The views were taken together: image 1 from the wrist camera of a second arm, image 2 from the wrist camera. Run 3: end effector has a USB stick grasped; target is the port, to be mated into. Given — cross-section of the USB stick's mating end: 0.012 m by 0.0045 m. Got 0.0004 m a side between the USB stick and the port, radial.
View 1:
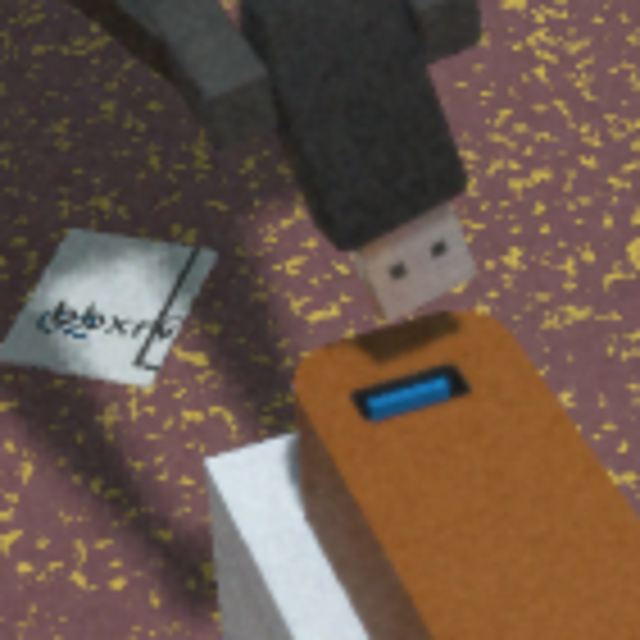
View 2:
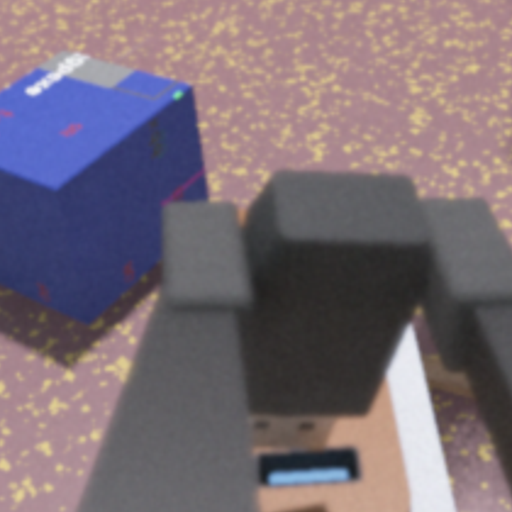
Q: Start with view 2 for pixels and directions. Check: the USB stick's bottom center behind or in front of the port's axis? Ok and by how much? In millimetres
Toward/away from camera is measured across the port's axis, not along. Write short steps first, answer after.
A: View 2: bottom at (273, 432), port at (307, 466)
View 1: bottom at (426, 293), port at (410, 392)
Let g be the gap along the axis, d the offset away from view 2's camera, and s the offset to the right in view 2
s ≈ -3.7 mm
In view 2 it looks 4.2 mm out along the axis: 0.65 g + 0.76 d + 0.02 s = 4.2
In view 1 it looks 11.2 mm out along the axis: 0.74 g - 0.62 d - 0.26 s = 11.2
Solving: g = 10.8 mm, d = -3.6 mm
Answer: In front, 3.6 mm

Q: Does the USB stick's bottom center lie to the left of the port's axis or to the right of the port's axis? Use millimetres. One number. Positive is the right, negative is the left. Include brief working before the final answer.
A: Bottom at (273, 432), port at (307, 466)
Gap along the axis ≈ 10.9 mm
Pushed straight in, it lands at (280, 492)
Its miss has a component of 29.5 px to the left
Scale that way ≈ 7.98 px/mm
Offset = 29.5 / 7.98 = 3.7 mm
Answer: -3.7

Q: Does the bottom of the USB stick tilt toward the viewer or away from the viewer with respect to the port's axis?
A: Away

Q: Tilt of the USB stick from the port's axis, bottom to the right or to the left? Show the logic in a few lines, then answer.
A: Bottom at (273, 432)
30 mm back along its center line: (323, 281)
If it were straight, that would be at (249, 233)
The difference has a component of 68.1 px to the right
At about 9.97 px/mm, that's 68.1 / 9.97 = 6.8 mm
Its tail end leans asin(6.8 / 30) = 13° that way, so its bottom points to the left
Answer: Left
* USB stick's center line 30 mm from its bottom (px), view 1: (338, 70)
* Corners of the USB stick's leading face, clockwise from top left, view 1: (373, 310), (463, 261), (479, 276), (388, 326)
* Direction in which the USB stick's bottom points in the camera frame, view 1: [0.33, 0.79, 0.51]
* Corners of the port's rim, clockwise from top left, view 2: (256, 454), (355, 447), (360, 480), (258, 487)
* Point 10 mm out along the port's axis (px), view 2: (302, 412)
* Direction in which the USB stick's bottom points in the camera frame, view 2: [-0.08, 0.67, 0.74]
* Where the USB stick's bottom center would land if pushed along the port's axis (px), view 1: (427, 364)
